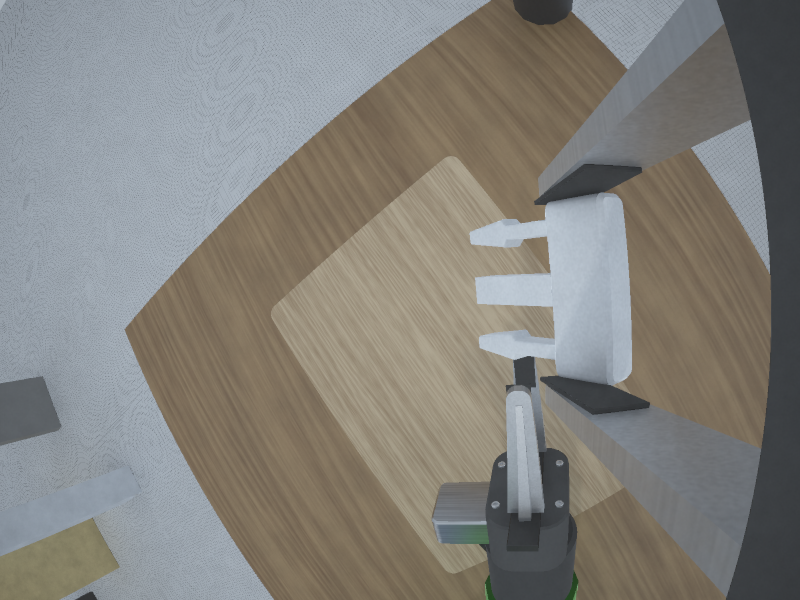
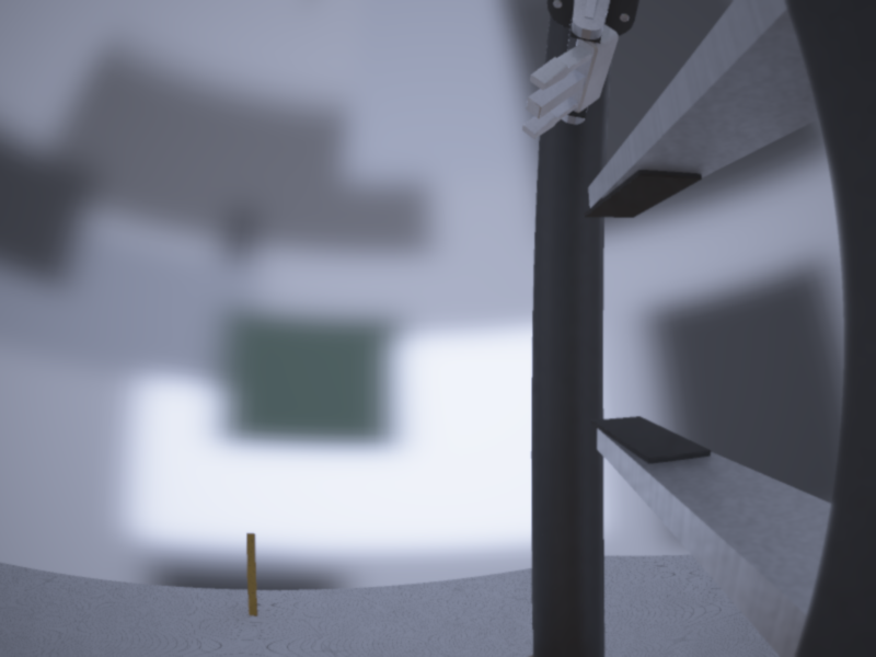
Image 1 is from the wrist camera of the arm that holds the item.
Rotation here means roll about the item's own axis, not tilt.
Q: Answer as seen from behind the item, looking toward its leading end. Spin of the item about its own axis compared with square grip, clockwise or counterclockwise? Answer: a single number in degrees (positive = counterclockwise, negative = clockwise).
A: +5.1
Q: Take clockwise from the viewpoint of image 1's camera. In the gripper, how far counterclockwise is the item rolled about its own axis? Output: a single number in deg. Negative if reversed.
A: +5.1
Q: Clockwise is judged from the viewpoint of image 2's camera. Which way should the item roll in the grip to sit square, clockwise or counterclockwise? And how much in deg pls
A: 5.1 degrees counterclockwise
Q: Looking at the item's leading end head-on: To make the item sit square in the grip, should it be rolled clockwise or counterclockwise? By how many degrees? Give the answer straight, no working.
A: 5.1 degrees counterclockwise
